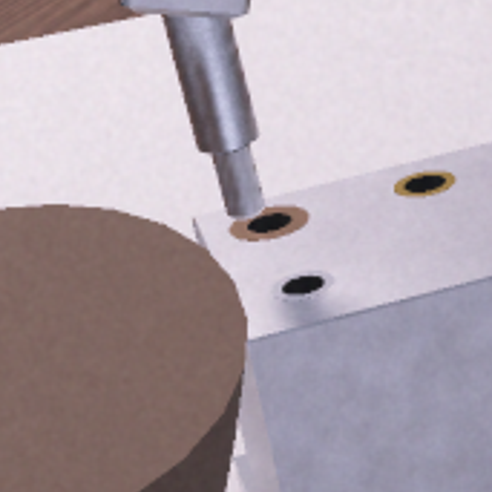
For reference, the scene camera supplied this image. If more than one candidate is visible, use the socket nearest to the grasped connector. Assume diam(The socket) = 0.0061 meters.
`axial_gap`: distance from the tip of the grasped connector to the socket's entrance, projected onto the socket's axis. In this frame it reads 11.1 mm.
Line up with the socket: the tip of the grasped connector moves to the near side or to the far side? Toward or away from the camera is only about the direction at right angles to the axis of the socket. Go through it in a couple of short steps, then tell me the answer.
Tip at (247, 214), socket at (303, 285)
Gap along the axis ≈ 11.1 mm
Pushed straight in, it lands at (263, 285)
Its miss has a component of 7.8 px to the far side
Scale that way ≈ 2.97 px/mm
Offset = 7.8 / 2.97 = 2.6 mm
Answer: near side

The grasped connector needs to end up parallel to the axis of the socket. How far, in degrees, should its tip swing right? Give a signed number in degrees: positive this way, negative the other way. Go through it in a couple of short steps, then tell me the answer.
Tip at (247, 214)
20 mm back along its center line: (212, 78)
If it were straight, that would be at (218, 78)
The difference has a component of 5.8 px left
At about 7.5 px/mm, that's 5.8 / 7.5 = 0.8 mm
Its back end leans asin(0.8 / 20) = 2° that way, so its tip points right
Answer: -2
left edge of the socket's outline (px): (281, 290)
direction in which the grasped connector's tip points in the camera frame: [0.20, 0.88, 0.44]
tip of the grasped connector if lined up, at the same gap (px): (288, 213)
